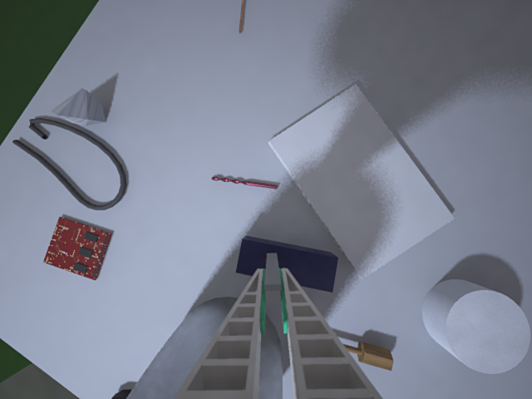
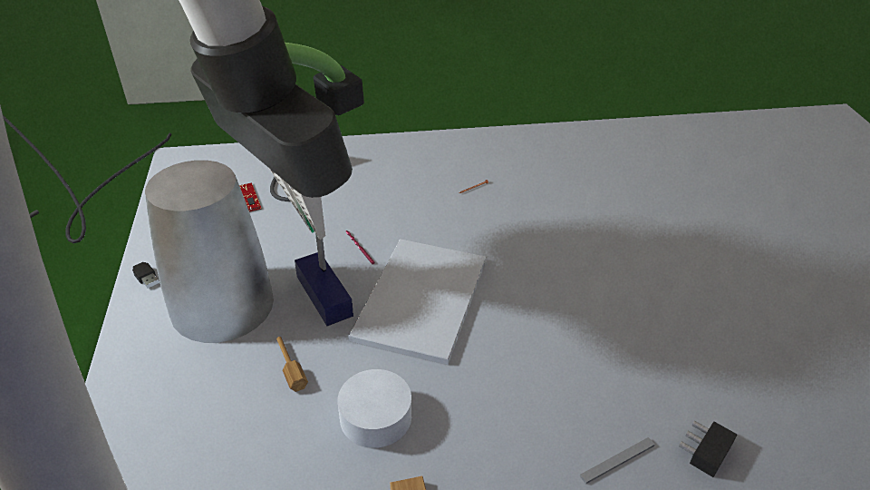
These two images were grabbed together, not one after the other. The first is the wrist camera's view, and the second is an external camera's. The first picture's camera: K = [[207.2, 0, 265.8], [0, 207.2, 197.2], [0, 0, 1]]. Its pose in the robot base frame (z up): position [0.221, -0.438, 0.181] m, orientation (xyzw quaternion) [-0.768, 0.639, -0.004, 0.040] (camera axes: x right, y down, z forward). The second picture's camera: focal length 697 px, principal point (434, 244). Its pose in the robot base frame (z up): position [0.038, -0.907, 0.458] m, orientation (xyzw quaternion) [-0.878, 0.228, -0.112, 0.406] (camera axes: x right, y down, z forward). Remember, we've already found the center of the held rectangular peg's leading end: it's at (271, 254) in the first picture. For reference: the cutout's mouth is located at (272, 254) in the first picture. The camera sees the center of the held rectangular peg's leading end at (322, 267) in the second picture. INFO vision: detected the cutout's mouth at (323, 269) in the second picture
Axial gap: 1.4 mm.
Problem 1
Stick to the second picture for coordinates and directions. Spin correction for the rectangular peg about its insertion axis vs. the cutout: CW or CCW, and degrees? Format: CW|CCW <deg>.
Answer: CW 12
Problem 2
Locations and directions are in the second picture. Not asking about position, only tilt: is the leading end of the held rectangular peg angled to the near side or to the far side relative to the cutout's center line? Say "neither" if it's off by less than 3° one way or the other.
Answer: neither
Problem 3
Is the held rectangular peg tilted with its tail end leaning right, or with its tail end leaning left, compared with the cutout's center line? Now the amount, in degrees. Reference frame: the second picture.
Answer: 0°
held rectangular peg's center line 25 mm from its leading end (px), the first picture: (272, 263)
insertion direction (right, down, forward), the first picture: [0.04, 0.07, 1.00]
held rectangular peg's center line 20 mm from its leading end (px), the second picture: (320, 251)
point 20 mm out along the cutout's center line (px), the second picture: (321, 252)
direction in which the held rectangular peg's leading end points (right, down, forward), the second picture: [-0.02, 0.75, 0.66]
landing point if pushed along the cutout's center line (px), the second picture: (322, 268)
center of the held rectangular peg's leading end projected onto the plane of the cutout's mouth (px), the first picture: (271, 254)
